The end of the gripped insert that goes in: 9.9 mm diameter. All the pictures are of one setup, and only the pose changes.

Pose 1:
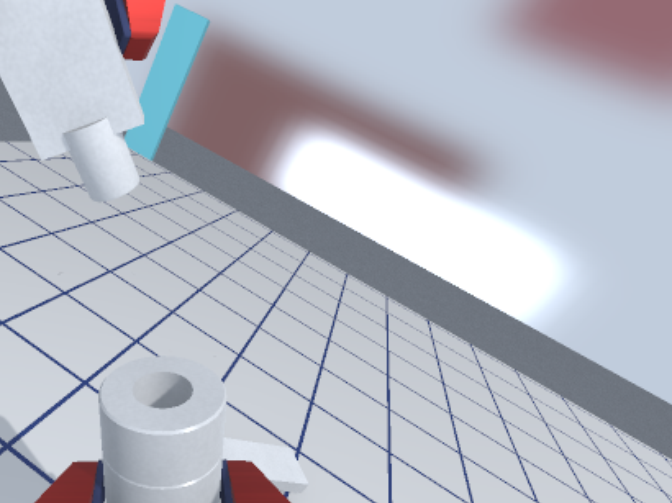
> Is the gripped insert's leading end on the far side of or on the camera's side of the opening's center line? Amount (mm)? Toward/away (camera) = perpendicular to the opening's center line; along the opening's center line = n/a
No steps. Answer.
Far side, 21 mm
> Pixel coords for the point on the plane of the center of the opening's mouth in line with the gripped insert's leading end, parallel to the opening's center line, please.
(121, 329)
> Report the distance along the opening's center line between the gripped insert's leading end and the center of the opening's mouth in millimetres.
30 mm

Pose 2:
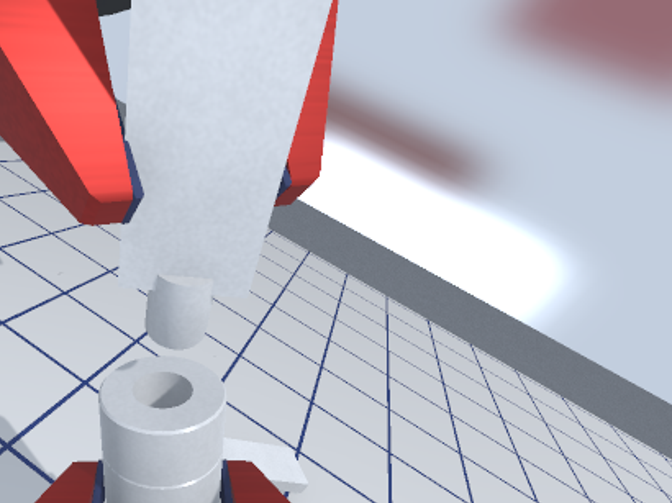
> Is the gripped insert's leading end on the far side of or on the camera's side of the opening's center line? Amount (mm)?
0 mm
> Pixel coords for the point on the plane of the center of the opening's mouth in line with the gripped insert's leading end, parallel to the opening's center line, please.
(174, 388)
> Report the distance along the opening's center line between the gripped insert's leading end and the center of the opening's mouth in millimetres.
12 mm

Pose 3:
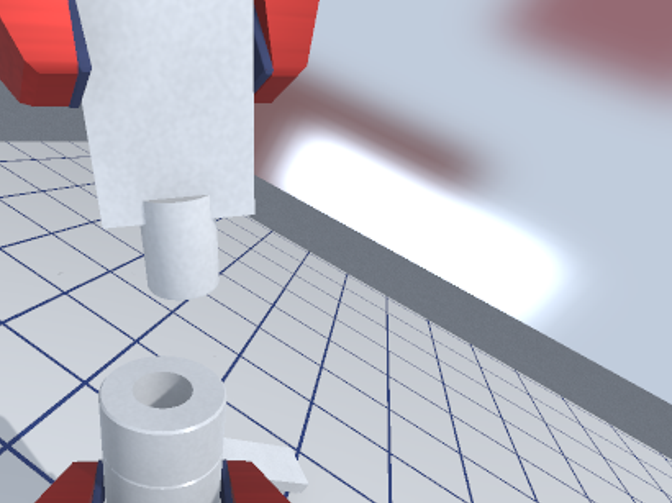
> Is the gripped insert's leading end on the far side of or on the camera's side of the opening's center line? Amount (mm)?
Camera's side, 7 mm
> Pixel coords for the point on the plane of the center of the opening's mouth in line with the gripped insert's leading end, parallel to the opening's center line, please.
(180, 416)
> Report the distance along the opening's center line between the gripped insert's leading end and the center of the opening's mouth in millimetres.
23 mm

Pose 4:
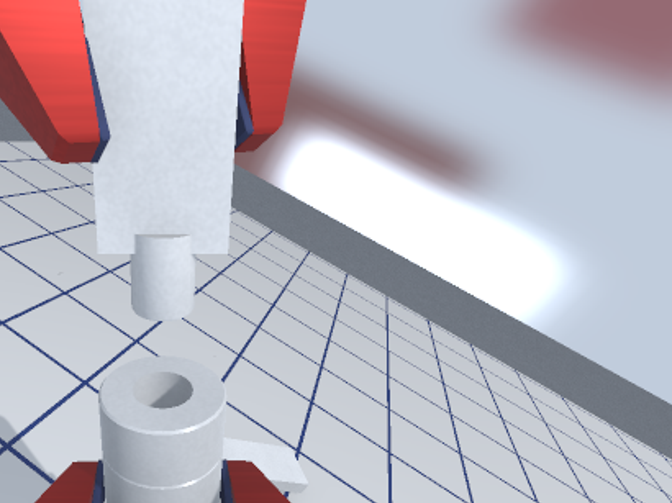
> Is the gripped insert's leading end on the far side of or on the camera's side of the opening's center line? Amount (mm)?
0 mm
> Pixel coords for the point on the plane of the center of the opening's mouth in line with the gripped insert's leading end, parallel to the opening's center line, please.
(162, 389)
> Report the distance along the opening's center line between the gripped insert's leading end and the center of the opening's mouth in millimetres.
16 mm

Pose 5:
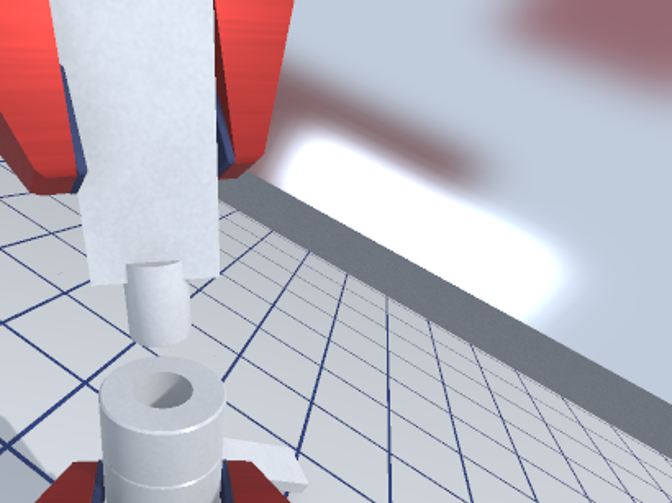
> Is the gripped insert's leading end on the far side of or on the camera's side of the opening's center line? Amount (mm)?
Camera's side, 1 mm
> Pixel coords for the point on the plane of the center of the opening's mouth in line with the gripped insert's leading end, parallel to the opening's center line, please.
(160, 393)
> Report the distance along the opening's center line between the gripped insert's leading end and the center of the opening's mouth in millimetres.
12 mm

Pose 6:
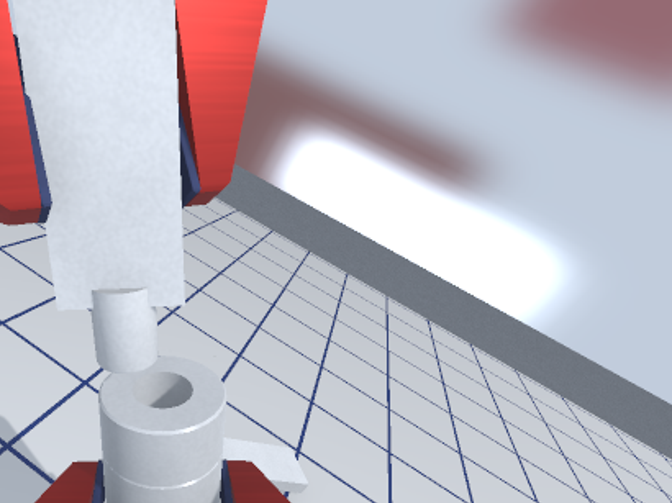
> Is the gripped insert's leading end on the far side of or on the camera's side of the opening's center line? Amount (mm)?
Camera's side, 3 mm
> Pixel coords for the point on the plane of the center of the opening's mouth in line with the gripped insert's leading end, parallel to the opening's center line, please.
(129, 399)
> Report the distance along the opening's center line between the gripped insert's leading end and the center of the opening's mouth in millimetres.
8 mm

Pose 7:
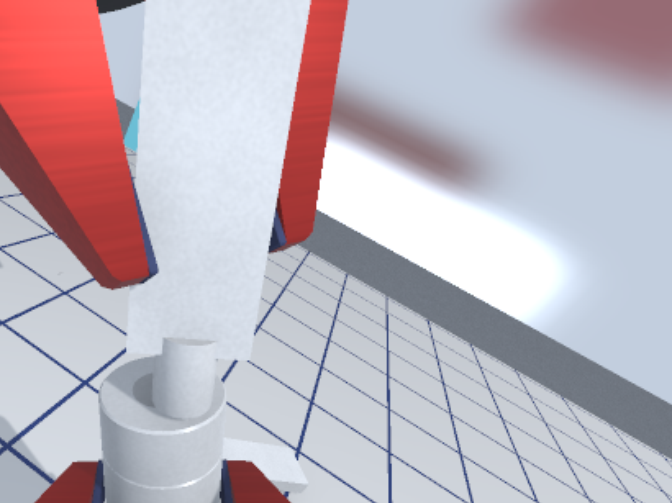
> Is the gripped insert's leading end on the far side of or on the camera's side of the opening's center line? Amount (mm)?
Camera's side, 4 mm
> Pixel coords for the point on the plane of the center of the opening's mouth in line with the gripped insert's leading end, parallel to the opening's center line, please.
(181, 403)
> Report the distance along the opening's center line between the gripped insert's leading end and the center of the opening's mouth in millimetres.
1 mm

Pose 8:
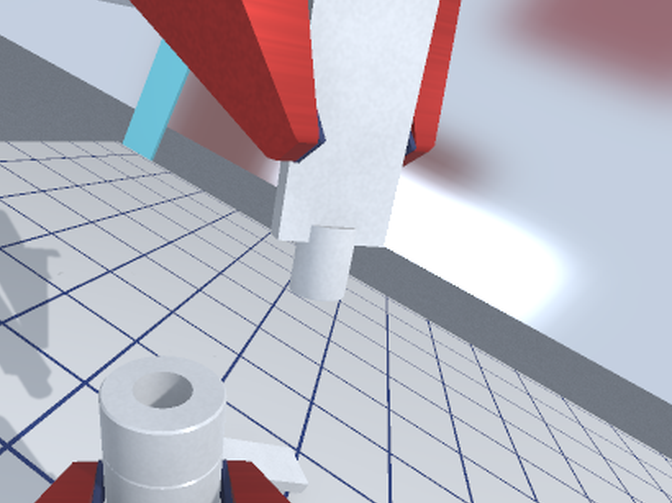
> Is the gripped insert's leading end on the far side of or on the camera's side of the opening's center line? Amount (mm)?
Far side, 18 mm
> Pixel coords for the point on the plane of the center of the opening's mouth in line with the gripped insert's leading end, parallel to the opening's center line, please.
(307, 350)
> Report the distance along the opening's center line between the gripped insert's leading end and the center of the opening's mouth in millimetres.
13 mm
